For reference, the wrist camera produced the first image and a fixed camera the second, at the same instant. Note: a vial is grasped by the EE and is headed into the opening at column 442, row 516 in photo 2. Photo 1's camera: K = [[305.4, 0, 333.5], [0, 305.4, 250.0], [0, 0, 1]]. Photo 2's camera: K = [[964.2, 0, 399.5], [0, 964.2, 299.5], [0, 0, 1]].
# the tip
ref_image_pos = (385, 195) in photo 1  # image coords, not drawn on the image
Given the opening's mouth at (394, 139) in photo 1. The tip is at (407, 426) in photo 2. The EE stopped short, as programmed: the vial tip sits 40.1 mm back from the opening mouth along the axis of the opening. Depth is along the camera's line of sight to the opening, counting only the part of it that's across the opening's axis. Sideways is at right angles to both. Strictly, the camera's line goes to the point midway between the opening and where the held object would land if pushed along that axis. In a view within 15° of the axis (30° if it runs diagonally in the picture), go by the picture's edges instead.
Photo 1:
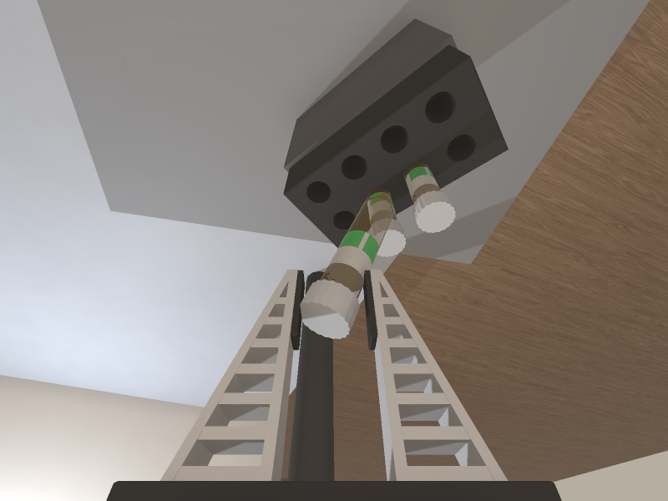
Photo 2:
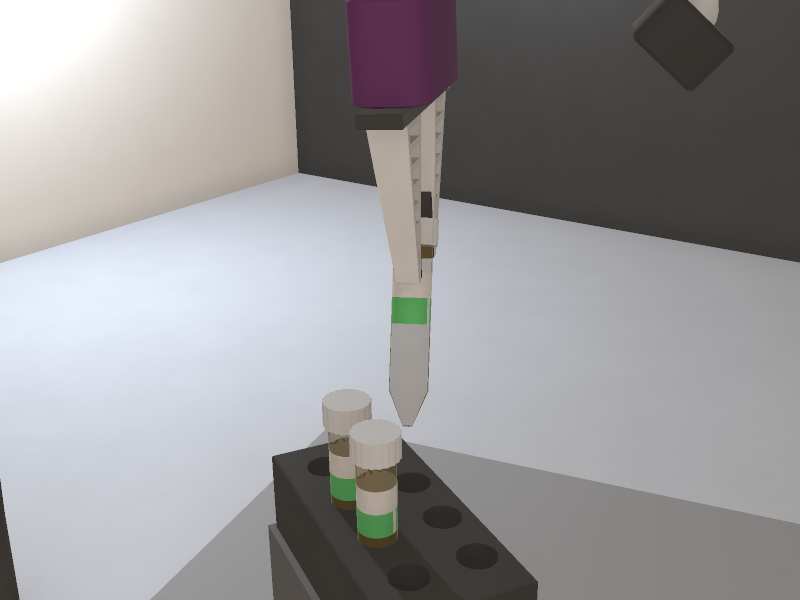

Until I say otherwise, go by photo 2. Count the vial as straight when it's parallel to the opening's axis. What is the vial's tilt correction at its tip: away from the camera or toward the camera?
The tip needs 22° away from the camera.
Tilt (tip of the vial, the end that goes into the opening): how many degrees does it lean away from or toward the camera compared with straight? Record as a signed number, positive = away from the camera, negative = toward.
-22°
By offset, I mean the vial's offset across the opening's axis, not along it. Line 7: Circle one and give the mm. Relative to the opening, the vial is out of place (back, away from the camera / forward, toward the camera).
Back, away from the camera, 12.5 mm
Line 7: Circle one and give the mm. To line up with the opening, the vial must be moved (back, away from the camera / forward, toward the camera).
Forward, toward the camera, 12.5 mm
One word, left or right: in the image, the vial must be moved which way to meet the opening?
right
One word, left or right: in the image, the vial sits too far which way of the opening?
left
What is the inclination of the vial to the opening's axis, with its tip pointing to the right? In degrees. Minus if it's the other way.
-2
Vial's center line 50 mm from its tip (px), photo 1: (358, 249)
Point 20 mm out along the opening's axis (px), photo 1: (399, 152)
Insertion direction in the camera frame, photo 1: [0.00, -0.66, 0.75]
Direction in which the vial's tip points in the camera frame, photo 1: [0.37, -0.64, 0.67]
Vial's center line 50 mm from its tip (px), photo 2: (411, 316)
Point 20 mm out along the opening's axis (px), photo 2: (442, 479)
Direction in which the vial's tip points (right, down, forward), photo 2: [-0.03, 1.00, -0.01]
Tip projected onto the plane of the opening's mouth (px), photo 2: (408, 501)
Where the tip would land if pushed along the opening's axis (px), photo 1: (378, 165)
